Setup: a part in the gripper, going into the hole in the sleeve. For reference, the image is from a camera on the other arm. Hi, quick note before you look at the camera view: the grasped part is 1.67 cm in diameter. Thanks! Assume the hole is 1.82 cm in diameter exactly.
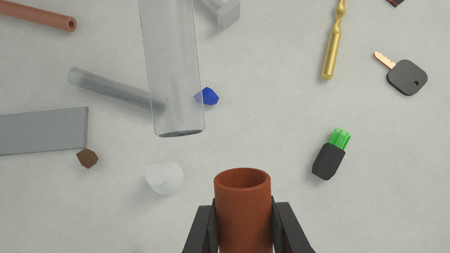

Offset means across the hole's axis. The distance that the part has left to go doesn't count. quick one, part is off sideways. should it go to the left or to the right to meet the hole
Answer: to the right
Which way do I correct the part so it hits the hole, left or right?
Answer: right
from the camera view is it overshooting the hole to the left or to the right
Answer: to the left
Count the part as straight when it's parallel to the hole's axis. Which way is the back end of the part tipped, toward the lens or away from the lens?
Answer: Away from the lens
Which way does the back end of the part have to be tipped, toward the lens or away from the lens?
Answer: Toward the lens
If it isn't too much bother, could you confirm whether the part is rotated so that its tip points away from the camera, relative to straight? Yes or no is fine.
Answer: No
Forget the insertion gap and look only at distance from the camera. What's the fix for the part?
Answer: Move it away from the camera.
